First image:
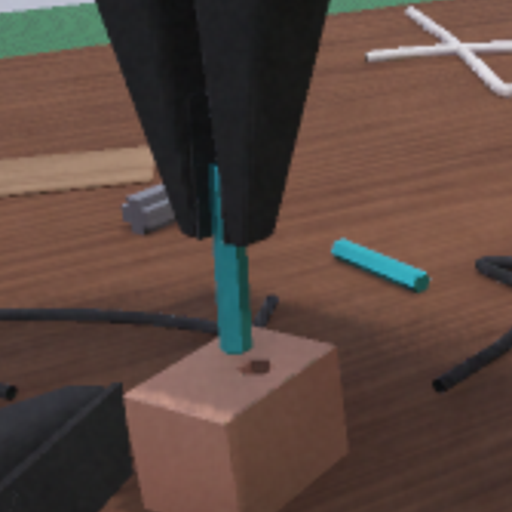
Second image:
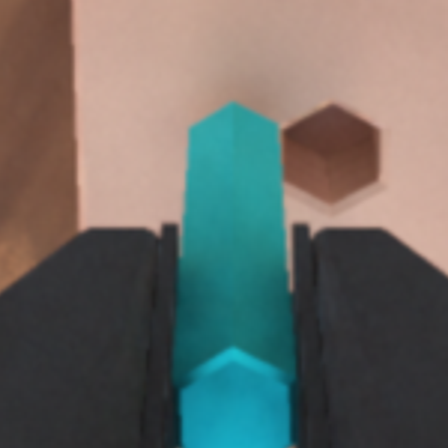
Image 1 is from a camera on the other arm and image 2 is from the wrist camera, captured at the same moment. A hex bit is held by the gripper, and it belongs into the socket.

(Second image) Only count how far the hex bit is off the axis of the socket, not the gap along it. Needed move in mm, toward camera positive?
-2 mm
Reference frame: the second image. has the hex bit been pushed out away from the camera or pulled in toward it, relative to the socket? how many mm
pulled in toward the camera, 2 mm
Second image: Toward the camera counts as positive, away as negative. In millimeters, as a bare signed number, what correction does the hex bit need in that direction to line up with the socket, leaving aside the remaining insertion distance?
-2
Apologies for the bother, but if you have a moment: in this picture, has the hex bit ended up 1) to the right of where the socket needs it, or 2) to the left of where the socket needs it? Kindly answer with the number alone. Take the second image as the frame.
2
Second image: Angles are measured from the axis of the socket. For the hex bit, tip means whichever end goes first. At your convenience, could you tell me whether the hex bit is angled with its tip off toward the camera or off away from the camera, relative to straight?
Away
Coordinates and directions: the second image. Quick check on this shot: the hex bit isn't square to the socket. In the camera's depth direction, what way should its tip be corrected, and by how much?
Toward the camera, 6°
